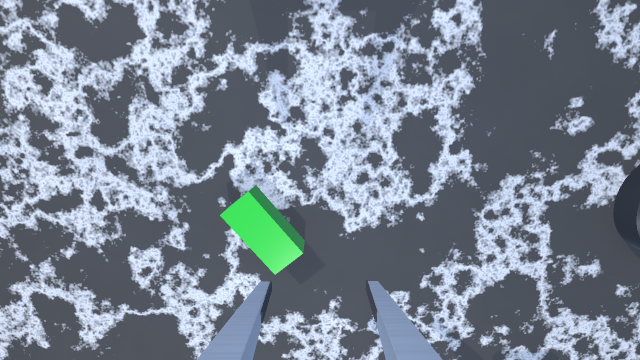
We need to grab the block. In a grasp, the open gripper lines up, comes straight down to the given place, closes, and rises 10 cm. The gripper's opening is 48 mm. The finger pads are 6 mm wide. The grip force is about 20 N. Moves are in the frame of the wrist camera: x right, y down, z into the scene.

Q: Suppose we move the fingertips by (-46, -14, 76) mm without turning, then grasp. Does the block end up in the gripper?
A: Yes

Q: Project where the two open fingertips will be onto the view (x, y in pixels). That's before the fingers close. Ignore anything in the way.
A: (230, 230) and (291, 230)

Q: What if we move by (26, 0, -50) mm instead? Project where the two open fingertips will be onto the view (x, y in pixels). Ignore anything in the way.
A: (324, 345) and (471, 344)

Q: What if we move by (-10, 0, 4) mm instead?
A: (253, 282) and (344, 281)

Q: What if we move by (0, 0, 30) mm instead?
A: (280, 266) and (357, 265)

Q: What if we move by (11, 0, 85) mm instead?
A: (303, 245) and (361, 244)
